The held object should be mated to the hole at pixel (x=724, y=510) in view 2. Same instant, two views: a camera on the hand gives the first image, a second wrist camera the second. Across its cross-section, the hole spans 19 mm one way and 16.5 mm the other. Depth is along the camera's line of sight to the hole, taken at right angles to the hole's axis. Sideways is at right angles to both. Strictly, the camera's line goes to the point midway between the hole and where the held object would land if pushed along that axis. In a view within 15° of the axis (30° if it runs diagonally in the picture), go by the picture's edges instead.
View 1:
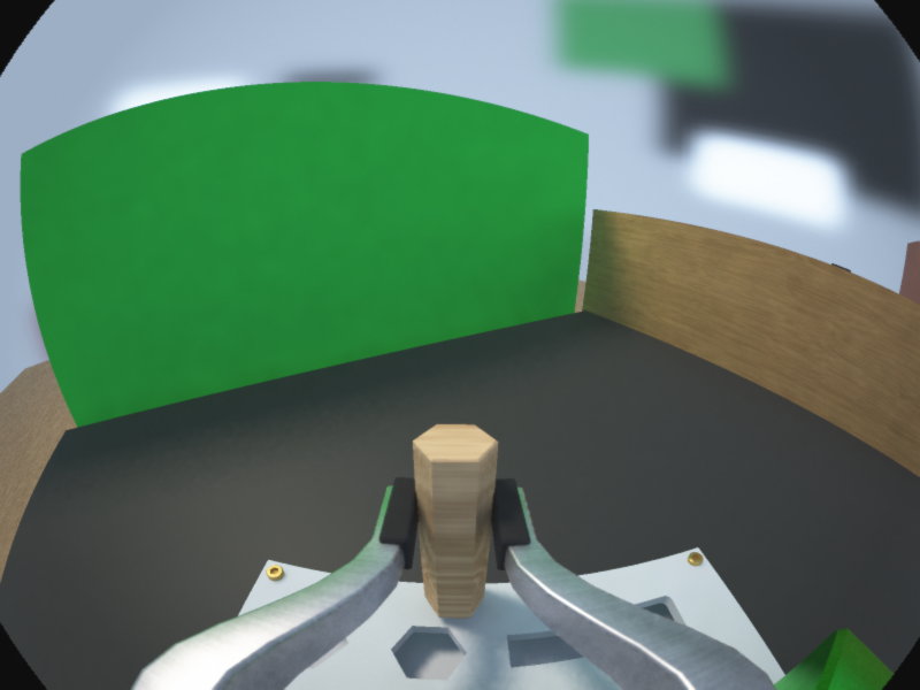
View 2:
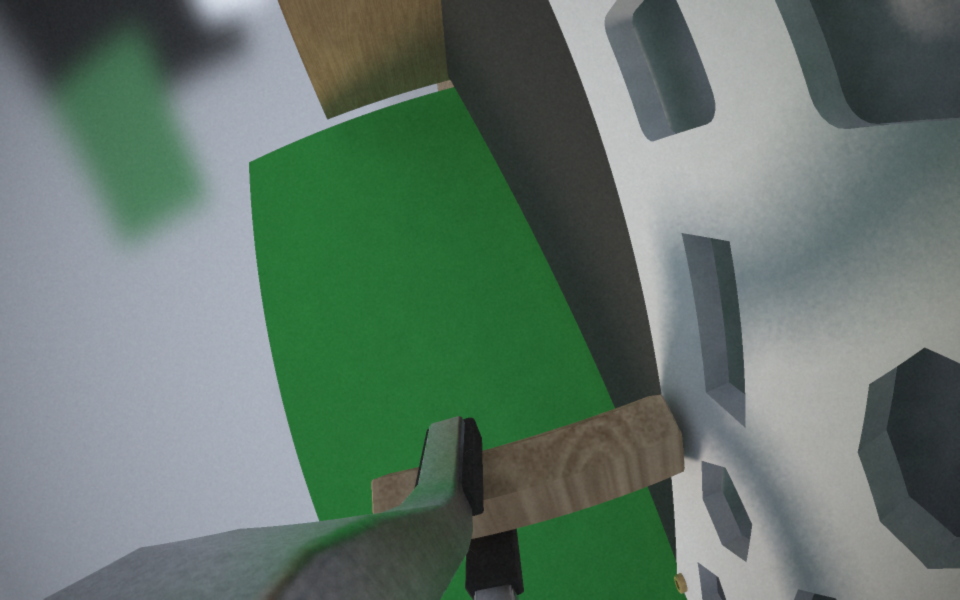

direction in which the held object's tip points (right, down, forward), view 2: [0.95, -0.31, -0.06]
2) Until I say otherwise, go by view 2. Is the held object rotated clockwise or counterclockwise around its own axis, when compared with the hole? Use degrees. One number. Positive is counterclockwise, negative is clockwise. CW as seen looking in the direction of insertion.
0
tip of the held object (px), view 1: [454, 598]
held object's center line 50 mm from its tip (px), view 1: [455, 453]
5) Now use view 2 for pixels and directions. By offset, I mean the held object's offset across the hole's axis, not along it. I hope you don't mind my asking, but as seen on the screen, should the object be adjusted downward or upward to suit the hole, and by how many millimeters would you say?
Downward, 17 mm
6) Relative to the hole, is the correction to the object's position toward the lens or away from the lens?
Toward the lens
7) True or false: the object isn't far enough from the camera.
False
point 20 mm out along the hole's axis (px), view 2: [605, 558]
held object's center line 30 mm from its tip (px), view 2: [507, 485]
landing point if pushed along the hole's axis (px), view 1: [454, 602]
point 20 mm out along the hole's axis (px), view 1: [423, 617]
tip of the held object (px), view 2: [667, 431]
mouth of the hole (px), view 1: [428, 652]
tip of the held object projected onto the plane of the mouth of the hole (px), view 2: [678, 426]
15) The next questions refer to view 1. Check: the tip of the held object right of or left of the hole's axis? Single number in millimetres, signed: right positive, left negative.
8
